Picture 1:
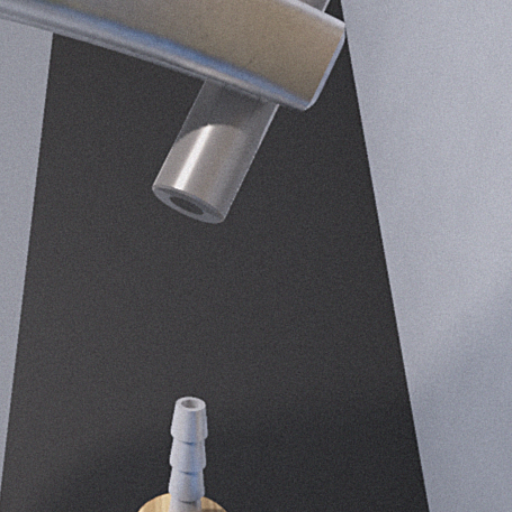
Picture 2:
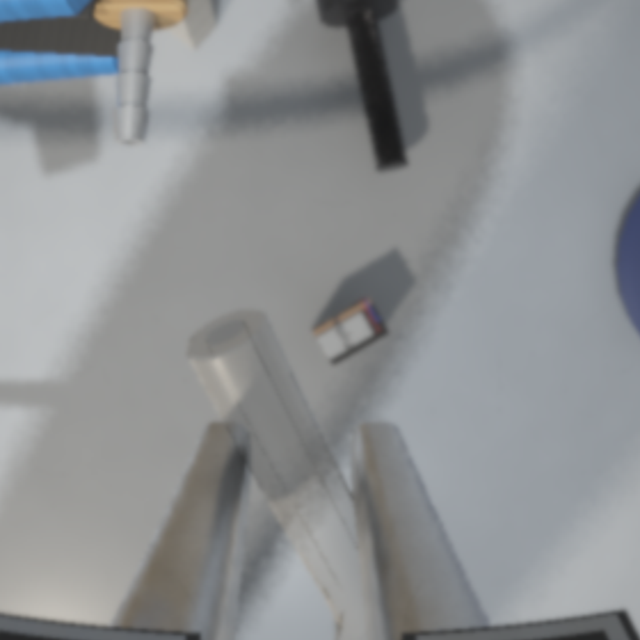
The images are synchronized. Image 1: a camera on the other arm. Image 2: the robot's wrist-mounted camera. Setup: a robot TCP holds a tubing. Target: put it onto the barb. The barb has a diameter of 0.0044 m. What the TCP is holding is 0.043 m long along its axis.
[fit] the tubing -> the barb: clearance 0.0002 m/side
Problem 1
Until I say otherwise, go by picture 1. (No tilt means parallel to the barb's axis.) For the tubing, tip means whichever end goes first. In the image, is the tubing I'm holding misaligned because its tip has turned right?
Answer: No
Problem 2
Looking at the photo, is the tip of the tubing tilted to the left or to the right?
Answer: To the left.
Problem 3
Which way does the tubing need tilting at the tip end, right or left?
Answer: Right
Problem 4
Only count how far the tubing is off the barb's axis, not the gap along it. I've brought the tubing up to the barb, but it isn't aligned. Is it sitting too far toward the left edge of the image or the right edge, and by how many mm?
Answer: The left edge, 2 mm
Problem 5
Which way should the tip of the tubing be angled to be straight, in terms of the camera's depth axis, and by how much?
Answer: Away from the camera, 27°
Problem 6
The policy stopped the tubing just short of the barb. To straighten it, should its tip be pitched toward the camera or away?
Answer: Its tip should be pitched away from the camera.
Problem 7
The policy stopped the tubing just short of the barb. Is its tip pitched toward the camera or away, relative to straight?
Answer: Its tip is pitched toward the camera.
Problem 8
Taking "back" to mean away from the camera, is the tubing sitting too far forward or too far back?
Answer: too far back
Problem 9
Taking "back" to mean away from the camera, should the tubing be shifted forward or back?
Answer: forward
